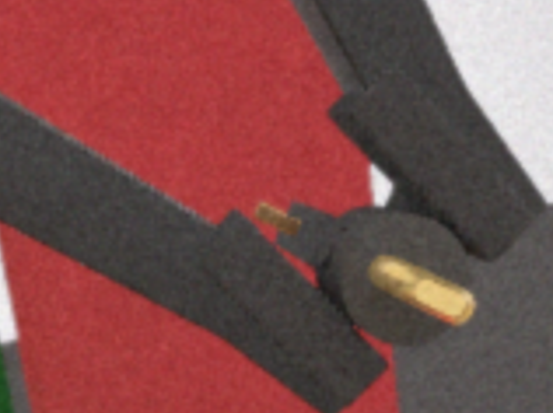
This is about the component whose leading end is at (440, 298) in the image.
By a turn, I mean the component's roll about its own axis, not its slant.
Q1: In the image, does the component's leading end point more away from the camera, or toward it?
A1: toward
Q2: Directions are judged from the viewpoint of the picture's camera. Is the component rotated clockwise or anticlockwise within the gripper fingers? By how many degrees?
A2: anticlockwise, 20.0 deg
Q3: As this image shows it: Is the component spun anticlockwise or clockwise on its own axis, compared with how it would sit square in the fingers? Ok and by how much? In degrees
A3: anticlockwise, 20.0 deg
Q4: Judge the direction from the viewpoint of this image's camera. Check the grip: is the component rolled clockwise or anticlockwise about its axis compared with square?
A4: anticlockwise
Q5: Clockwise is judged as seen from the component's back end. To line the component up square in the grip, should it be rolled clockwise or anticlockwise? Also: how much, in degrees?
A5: anticlockwise, 20.0 deg
